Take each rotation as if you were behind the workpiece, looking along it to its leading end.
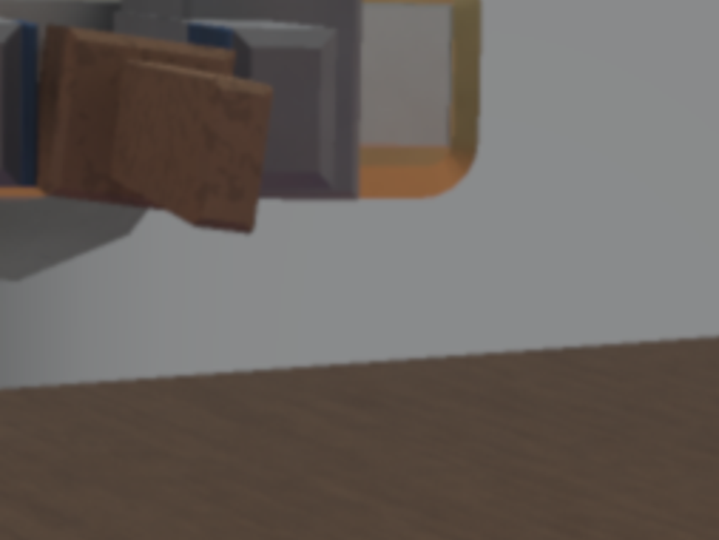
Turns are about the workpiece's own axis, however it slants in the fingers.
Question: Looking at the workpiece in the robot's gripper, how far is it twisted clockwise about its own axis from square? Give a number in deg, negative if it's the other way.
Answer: -7
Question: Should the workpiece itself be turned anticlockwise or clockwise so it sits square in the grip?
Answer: clockwise
